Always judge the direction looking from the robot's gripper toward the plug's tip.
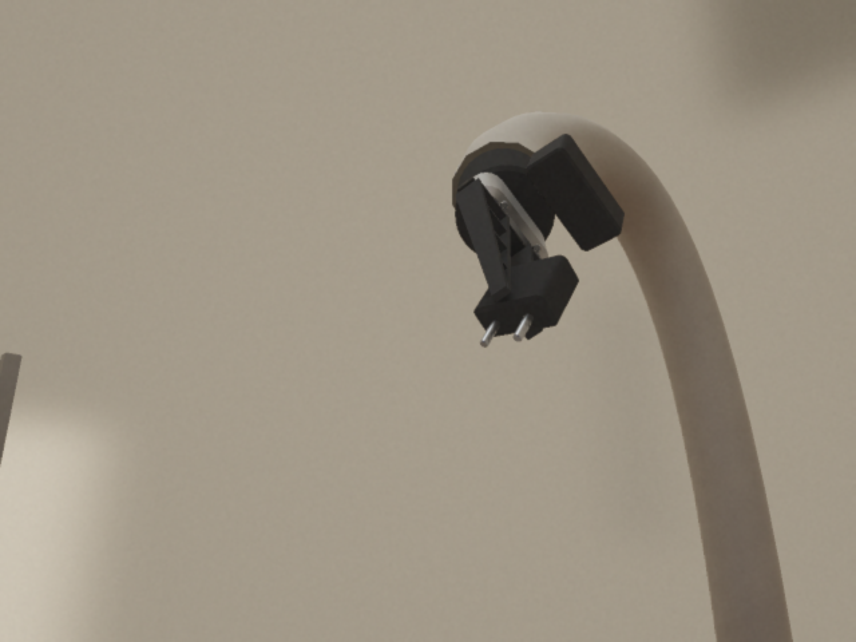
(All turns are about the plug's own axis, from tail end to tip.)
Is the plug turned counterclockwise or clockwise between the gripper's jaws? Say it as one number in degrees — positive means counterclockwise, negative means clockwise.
7.6
